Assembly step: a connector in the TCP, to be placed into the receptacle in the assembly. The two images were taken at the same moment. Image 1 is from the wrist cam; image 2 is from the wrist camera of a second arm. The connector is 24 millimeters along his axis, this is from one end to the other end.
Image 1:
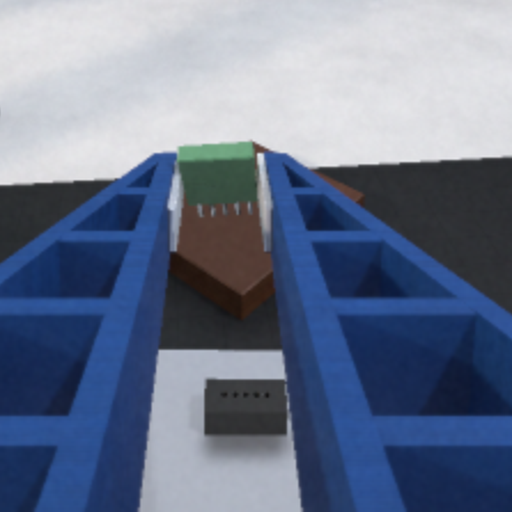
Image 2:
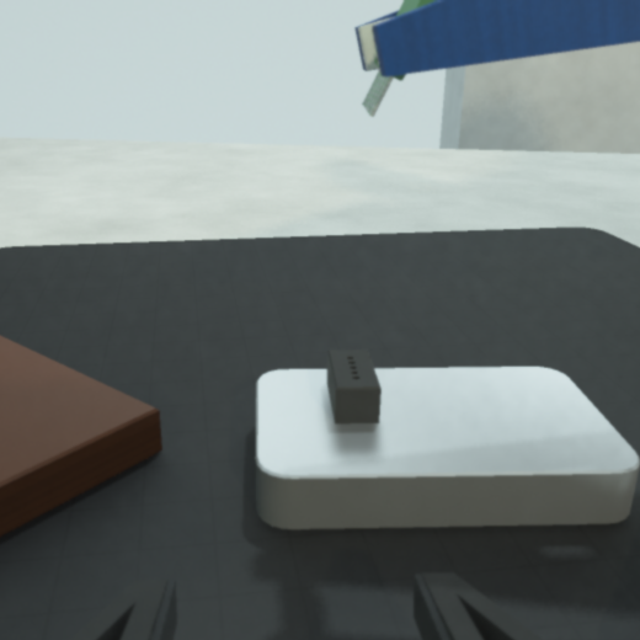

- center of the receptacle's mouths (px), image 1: (245, 394)
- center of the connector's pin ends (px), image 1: (225, 213)
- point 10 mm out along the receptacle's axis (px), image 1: (246, 364)
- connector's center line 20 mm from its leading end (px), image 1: (217, 163)
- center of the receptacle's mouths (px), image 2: (353, 367)
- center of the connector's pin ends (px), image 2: (367, 110)
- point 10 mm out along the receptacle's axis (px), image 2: (354, 324)
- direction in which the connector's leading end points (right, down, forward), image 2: [-0.42, 0.81, 0.41]
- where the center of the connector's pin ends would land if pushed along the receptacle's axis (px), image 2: (355, 377)
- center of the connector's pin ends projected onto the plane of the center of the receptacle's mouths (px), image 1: (225, 394)
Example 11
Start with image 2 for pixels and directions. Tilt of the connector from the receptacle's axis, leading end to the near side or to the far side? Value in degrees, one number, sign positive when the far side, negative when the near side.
1.5
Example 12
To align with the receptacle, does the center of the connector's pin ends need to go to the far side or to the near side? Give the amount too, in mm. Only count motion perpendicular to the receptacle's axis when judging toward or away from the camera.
far side, 4.9 mm
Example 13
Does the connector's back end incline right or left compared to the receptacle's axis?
right
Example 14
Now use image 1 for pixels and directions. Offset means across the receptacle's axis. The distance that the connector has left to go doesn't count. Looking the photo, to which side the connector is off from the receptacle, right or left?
Left
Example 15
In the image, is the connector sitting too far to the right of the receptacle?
No
